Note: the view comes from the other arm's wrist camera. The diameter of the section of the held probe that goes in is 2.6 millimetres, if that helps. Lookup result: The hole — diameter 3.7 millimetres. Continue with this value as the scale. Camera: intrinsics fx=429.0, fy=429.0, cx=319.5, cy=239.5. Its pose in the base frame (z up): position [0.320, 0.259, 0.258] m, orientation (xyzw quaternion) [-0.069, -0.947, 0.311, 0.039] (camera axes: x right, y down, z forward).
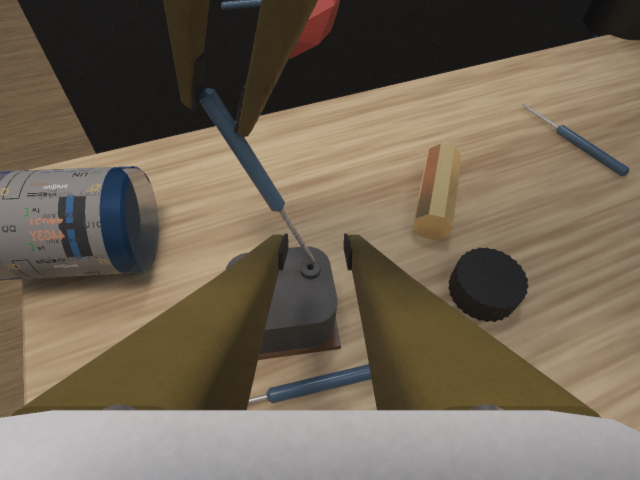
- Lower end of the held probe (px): (315, 264)
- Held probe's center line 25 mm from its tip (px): (292, 227)
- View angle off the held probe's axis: 57°
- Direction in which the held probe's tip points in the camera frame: [0.45, 0.74, 0.50]
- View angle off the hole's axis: 33°
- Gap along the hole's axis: 0 mm
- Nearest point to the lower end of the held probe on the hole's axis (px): (310, 266)
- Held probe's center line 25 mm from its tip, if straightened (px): (316, 235)
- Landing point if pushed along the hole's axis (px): (315, 264)
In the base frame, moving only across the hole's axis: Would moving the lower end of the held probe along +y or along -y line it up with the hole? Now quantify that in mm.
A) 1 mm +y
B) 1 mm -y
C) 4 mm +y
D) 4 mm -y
A
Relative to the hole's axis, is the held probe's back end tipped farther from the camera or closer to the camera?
Farther
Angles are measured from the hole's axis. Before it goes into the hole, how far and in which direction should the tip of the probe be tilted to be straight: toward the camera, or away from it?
19° away from the camera
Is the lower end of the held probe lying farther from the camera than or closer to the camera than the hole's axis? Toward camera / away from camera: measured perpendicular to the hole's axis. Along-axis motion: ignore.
Farther
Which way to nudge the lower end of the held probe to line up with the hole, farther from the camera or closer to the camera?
Closer
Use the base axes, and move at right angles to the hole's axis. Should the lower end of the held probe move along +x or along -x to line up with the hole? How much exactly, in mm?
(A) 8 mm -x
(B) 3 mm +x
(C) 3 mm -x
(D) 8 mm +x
B
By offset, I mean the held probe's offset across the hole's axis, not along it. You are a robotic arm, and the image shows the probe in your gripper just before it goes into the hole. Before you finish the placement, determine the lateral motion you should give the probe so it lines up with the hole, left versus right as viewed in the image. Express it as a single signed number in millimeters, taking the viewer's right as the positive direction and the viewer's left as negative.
-3 mm
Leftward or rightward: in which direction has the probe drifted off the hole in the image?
Rightward
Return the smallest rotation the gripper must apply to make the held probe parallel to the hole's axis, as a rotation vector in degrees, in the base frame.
[-22, -26, 0]
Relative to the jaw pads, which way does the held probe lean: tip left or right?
Right
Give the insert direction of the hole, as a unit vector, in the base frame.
[0.00, 0.00, -1.00]
